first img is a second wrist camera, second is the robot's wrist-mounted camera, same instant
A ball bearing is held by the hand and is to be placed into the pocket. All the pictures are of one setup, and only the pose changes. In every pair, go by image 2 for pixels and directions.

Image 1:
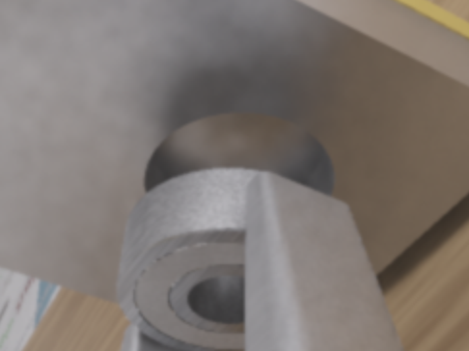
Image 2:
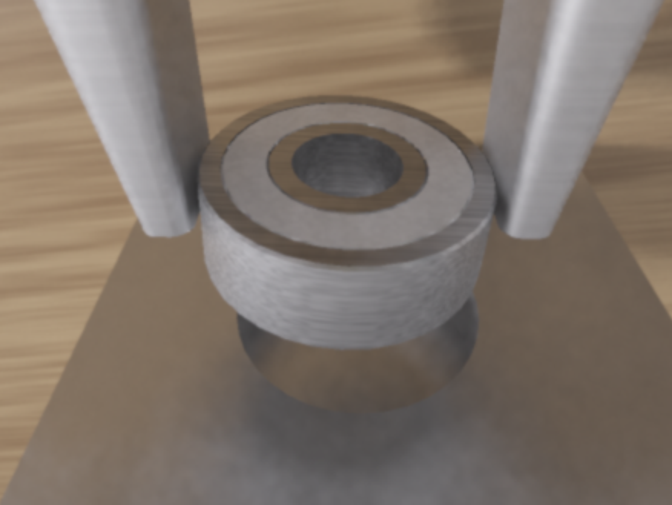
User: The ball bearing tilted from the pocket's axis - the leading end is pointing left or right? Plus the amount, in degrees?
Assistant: 3 degrees left
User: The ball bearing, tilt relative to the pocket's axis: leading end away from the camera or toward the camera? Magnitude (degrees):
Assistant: 0 degrees
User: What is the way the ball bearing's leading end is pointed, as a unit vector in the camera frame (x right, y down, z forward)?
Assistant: [-0.04, 0.85, 0.53]
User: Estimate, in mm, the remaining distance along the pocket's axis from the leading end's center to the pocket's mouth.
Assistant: 14.2 mm

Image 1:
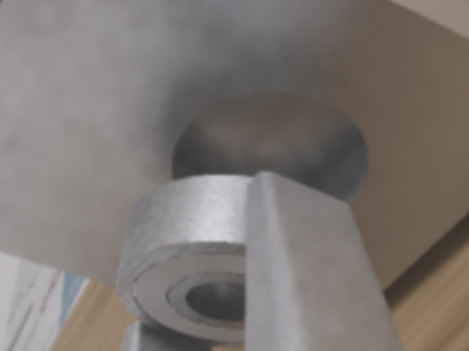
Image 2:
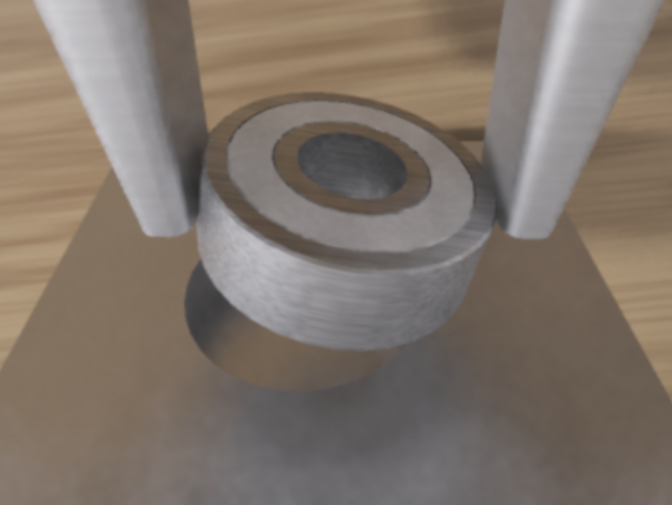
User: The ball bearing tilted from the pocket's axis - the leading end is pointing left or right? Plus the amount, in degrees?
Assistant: 10 degrees left
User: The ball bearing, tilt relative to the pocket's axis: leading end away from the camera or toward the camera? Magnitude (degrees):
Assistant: 1 degree away
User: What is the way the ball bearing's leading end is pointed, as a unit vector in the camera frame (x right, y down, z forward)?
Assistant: [-0.17, 0.83, 0.53]
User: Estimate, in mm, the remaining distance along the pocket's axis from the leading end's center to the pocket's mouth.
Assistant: 12.7 mm

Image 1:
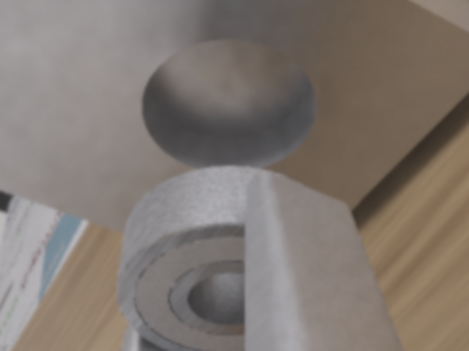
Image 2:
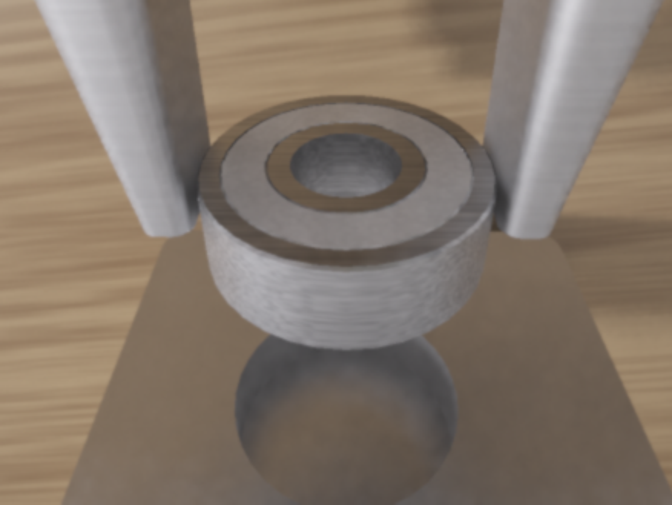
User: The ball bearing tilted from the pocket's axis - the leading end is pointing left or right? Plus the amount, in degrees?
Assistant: 0 degrees
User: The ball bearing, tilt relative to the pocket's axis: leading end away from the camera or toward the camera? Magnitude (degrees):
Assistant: 0 degrees
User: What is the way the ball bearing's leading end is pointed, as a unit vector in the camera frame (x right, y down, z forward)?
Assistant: [0.01, 0.85, 0.53]
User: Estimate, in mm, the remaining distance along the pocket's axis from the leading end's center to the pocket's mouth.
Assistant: 30.0 mm

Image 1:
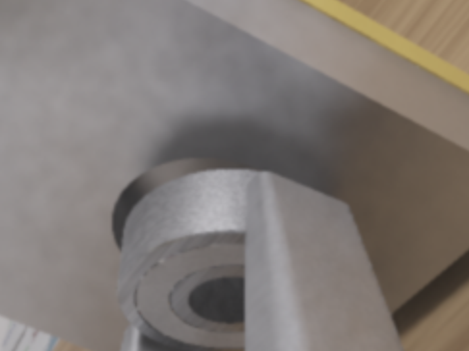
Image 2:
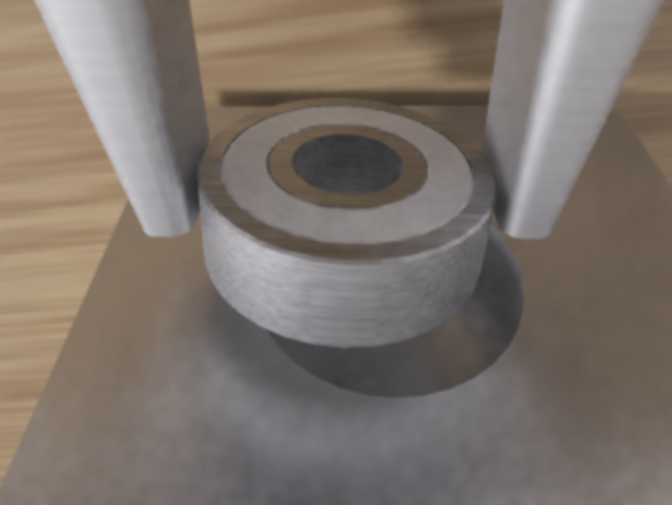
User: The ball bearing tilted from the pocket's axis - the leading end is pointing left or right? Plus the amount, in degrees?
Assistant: 3 degrees left
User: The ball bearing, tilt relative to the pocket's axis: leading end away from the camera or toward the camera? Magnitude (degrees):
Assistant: 7 degrees toward
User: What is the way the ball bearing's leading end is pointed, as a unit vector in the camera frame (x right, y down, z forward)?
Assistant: [-0.04, 0.87, 0.50]
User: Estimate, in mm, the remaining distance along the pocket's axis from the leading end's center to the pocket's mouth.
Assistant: 4.8 mm
